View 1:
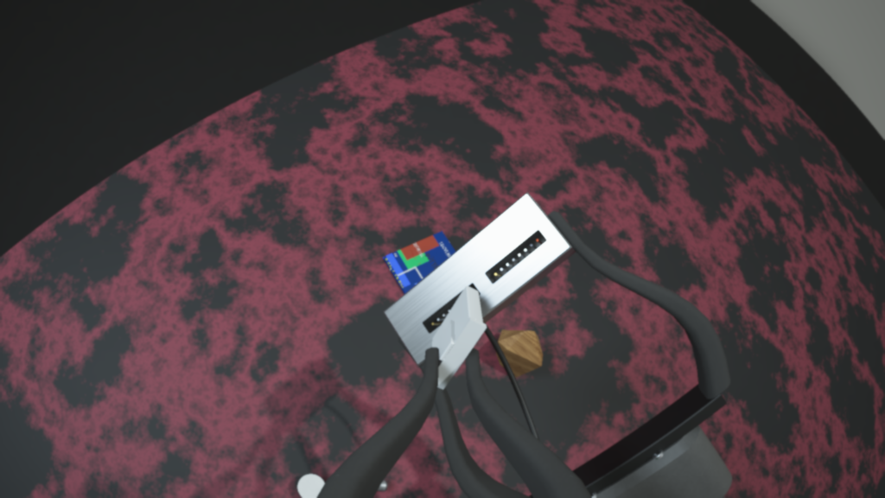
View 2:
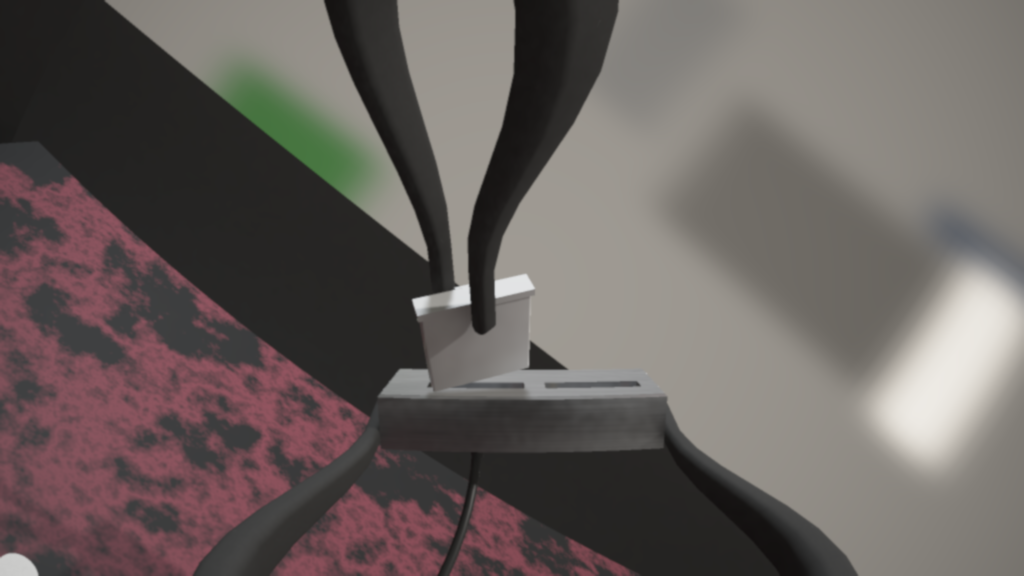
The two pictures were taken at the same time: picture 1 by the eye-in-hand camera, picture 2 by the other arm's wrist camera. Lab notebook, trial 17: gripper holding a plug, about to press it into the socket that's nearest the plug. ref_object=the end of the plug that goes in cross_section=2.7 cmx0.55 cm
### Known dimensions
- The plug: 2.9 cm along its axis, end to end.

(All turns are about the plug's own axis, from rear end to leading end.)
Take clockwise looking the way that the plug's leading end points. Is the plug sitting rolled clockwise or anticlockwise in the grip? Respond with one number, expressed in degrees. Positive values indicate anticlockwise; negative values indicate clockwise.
-28
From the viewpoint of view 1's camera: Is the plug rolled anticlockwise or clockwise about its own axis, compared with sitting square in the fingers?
clockwise
